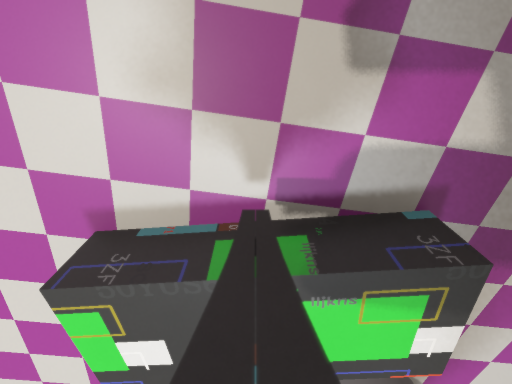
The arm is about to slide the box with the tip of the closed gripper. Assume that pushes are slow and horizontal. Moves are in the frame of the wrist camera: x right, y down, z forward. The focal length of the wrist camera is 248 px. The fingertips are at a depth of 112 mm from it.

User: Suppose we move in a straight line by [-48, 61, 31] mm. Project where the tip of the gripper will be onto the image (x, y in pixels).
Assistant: [171, 321]

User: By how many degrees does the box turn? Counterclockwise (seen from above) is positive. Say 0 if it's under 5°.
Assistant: 25

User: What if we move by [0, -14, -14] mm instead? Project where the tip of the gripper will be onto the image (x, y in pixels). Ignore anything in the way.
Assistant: [255, 191]

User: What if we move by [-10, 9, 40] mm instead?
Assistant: [239, 230]
